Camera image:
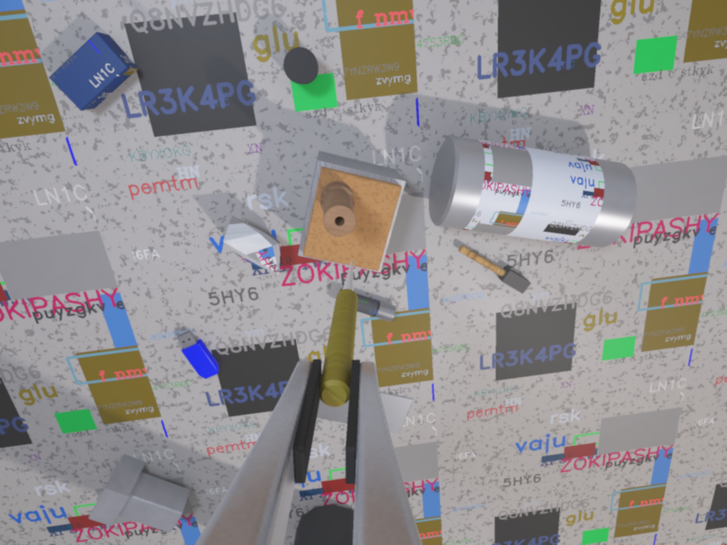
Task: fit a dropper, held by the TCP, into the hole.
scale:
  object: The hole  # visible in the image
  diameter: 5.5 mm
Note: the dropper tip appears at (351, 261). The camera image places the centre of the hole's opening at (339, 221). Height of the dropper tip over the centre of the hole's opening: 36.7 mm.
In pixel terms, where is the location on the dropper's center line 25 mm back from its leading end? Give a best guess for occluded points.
(349, 281)

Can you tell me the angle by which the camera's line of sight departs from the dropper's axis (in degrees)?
19.6

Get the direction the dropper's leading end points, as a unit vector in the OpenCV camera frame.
[0.02, -0.35, 0.94]

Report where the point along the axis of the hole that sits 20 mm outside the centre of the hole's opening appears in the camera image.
(340, 231)

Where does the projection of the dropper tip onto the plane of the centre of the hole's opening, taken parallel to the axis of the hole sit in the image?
(348, 238)

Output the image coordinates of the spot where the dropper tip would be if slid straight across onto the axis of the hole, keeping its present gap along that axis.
(341, 242)

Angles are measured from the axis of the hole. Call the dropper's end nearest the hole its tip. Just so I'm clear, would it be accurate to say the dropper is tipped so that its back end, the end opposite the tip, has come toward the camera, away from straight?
Yes

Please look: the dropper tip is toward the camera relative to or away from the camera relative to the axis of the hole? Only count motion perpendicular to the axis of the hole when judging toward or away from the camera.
Away

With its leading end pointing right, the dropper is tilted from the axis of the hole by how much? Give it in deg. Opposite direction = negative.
5.4
